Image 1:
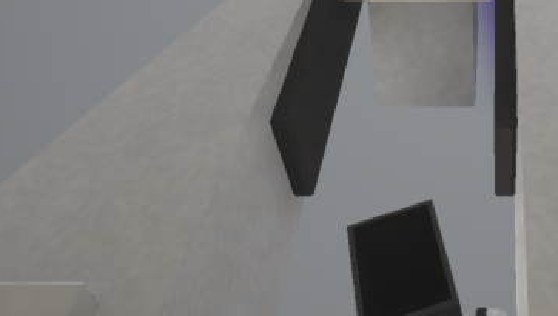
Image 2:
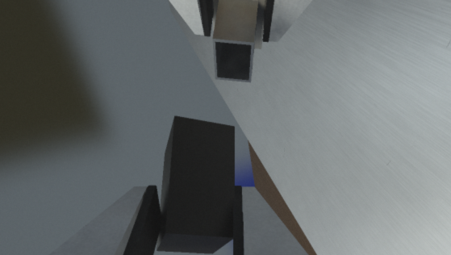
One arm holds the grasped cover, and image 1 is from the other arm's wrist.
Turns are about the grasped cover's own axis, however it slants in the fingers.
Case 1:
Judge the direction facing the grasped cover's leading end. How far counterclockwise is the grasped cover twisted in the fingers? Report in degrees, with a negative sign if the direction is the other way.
17.2
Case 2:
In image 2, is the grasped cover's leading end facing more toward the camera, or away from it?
away
